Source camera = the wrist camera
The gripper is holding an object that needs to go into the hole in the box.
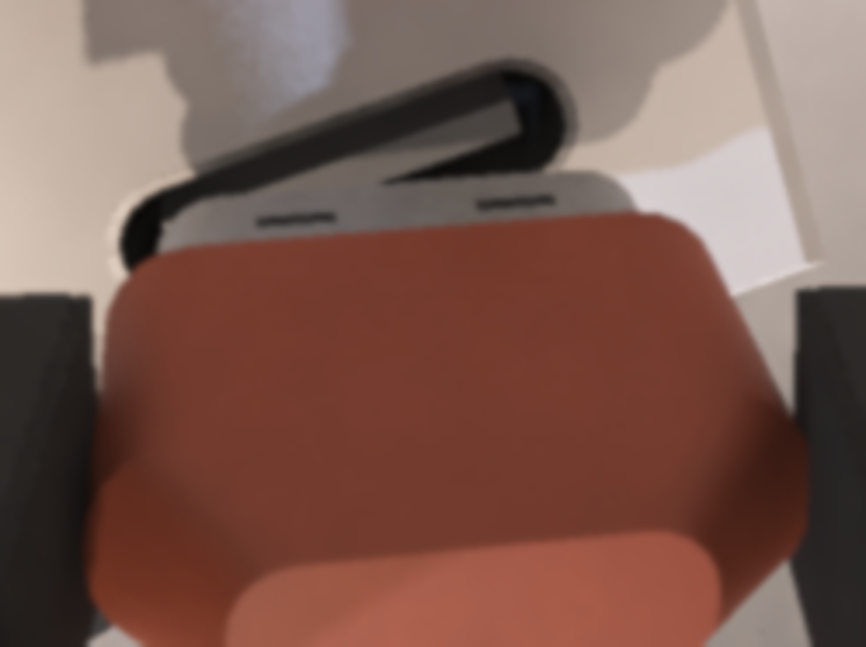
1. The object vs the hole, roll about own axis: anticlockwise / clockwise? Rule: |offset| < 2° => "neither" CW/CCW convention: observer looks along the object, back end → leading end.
Clockwise
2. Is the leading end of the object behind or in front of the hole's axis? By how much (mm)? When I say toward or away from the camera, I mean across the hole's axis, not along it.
Behind, 1 mm
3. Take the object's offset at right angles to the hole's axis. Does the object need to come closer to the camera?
Yes.
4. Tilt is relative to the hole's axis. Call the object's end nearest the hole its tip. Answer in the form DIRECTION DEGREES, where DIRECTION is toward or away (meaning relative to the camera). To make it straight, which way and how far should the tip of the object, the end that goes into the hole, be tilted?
toward 5
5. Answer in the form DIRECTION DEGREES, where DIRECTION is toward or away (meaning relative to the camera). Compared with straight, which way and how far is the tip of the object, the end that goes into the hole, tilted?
away 5
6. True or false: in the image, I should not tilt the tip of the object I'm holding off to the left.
False
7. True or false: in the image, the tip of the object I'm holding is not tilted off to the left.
True
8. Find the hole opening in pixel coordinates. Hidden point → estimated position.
(345, 185)
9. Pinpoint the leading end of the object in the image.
(401, 243)
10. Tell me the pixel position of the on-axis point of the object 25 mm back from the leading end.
(463, 552)
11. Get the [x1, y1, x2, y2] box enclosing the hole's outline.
[118, 69, 566, 300]
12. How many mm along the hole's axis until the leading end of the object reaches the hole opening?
6 mm
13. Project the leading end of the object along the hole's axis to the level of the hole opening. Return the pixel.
(386, 183)
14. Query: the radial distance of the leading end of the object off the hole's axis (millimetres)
2 mm
